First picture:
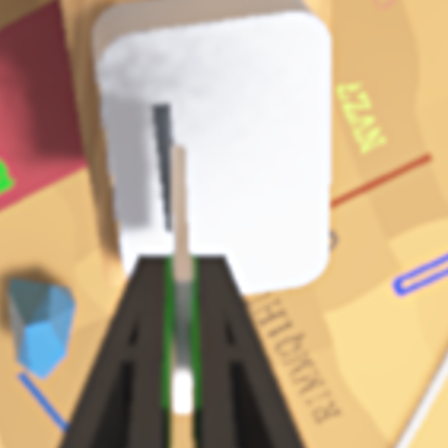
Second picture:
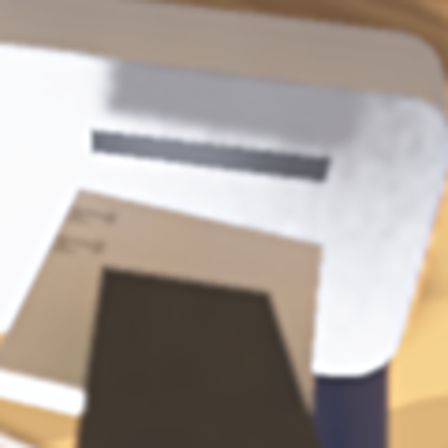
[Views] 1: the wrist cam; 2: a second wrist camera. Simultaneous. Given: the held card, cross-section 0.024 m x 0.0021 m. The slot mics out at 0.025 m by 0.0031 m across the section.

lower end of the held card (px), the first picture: (178, 208)
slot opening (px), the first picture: (167, 171)
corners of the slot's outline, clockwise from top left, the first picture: (151, 104), (170, 101), (182, 232), (164, 234)
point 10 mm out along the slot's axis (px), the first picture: (176, 201)
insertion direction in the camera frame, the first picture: [-0.15, -0.55, 0.82]
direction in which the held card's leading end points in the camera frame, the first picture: [-0.02, -0.62, 0.79]
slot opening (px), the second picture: (209, 155)
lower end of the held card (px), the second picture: (198, 223)
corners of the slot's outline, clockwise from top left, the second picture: (89, 127), (331, 157), (326, 183), (88, 153)
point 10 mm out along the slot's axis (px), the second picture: (201, 209)
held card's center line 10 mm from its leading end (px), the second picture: (184, 273)
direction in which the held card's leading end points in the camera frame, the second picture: [0.14, -0.57, 0.81]
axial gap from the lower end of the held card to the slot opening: 12.2 mm
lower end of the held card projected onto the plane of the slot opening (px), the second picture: (207, 156)
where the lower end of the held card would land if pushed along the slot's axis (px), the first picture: (168, 171)
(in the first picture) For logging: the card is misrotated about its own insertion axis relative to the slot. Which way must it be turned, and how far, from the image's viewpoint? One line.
counterclockwise 5 degrees
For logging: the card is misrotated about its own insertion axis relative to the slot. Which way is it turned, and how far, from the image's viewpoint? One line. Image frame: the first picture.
clockwise 5 degrees
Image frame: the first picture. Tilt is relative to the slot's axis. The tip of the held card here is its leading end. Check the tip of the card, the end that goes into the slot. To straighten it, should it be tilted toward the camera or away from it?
Away from it
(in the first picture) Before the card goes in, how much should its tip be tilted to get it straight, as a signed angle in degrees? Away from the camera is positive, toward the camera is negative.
+2°
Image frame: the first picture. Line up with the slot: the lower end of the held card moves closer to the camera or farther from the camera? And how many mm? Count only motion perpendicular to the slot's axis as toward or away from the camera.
0.1 mm closer
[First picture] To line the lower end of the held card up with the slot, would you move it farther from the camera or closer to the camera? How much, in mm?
0.1 mm closer
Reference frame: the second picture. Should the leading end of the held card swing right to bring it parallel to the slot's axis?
no
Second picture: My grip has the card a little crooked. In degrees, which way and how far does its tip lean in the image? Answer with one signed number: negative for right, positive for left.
-4°
